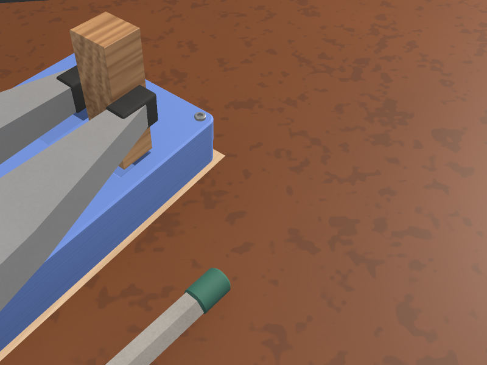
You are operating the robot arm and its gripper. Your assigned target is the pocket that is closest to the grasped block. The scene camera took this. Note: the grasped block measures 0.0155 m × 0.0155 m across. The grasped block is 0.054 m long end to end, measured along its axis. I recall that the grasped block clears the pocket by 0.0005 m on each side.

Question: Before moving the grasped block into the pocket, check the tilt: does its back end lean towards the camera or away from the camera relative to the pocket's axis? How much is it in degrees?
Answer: 1 deg away

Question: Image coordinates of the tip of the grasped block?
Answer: (124, 150)

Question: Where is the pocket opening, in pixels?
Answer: (120, 154)

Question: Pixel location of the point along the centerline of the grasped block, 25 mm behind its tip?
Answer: (116, 100)

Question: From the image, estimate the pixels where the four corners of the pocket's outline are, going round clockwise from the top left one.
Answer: (90, 156), (120, 134), (149, 152), (119, 176)

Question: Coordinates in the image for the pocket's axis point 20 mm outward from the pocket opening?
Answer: (113, 116)

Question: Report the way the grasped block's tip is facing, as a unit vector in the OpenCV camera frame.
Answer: [-0.06, 0.67, 0.74]

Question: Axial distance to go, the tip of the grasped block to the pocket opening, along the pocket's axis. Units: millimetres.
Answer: 2 mm

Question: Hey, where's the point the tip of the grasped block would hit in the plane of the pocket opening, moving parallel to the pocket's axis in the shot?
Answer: (124, 154)

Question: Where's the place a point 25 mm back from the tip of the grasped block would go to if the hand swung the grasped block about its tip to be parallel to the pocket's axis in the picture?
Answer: (115, 101)
